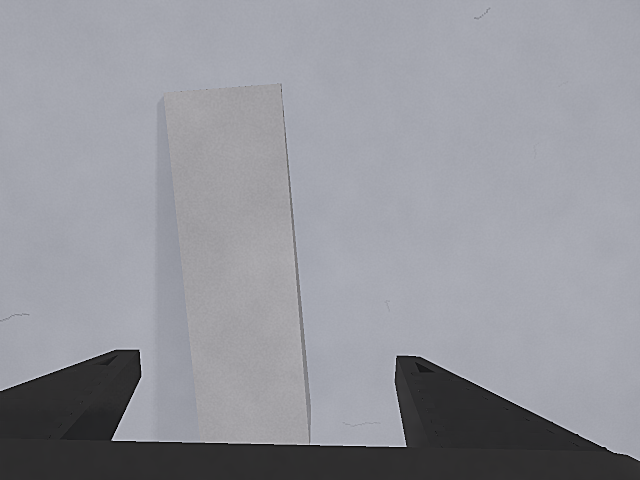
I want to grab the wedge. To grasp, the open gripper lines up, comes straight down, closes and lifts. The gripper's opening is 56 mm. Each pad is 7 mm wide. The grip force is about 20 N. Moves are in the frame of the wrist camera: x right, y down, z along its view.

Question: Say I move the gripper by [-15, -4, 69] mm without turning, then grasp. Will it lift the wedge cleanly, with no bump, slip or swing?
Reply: Yes
